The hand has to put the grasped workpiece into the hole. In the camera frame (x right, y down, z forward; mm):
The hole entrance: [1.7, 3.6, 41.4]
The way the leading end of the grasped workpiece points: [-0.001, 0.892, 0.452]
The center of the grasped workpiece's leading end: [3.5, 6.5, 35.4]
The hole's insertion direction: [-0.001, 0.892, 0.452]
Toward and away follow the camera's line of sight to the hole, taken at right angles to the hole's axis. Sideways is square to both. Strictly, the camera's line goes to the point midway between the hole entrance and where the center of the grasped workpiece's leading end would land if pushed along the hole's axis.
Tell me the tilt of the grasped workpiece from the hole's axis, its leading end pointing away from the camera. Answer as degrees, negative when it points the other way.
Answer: 0.0
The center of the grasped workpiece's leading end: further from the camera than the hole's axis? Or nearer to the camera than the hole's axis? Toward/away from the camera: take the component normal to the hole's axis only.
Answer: Nearer
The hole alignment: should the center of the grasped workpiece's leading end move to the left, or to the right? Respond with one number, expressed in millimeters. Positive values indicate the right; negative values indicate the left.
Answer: -2.3
